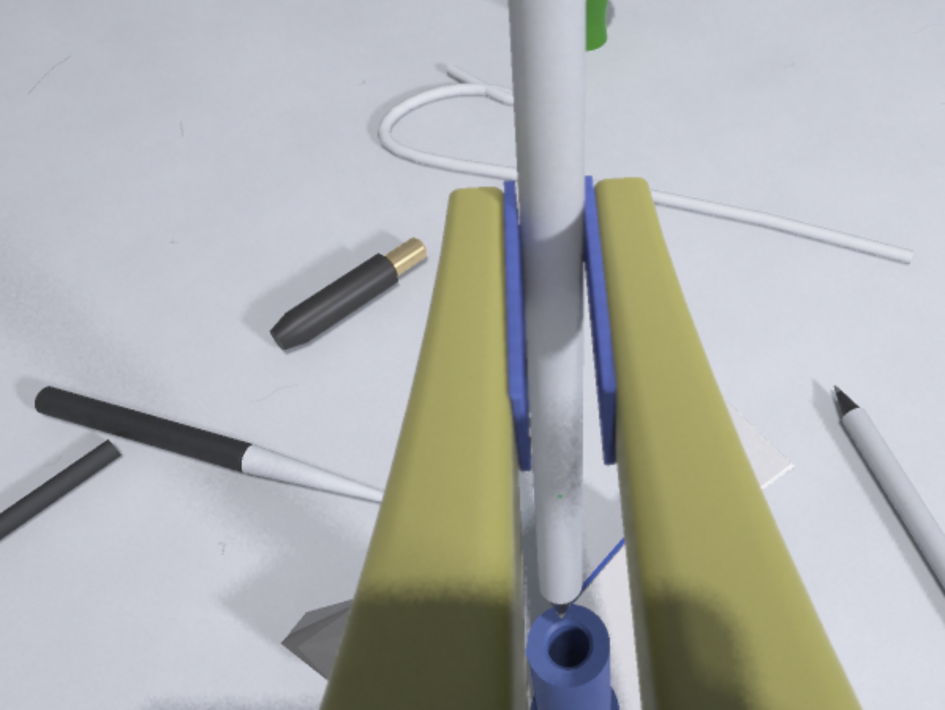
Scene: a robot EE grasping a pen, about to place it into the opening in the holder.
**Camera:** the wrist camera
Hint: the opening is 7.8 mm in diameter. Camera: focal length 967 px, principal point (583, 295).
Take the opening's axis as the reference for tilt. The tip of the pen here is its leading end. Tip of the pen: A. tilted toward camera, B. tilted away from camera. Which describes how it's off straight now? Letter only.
A
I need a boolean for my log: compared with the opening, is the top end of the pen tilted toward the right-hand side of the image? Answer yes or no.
yes
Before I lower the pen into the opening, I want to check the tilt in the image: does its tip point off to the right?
No
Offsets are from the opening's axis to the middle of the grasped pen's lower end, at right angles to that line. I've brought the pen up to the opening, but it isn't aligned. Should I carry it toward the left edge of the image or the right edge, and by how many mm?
The right edge, 0.8 mm
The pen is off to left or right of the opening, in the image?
Left
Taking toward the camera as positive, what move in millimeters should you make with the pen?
1.0 mm
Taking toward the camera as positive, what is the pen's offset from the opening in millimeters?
-1.0 mm
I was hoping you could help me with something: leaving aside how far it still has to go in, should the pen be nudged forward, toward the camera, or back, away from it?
forward
